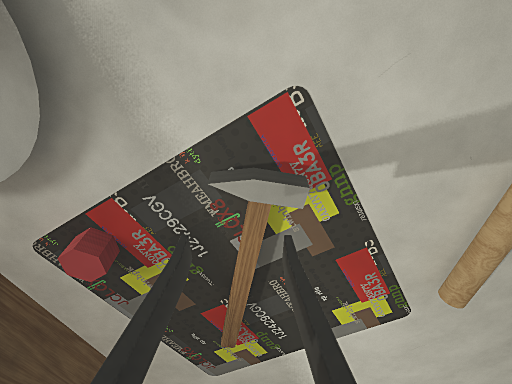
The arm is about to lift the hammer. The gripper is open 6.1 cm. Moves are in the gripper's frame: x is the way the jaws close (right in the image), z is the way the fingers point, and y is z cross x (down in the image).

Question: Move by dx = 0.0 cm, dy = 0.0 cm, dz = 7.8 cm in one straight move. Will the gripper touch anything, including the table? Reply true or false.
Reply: true
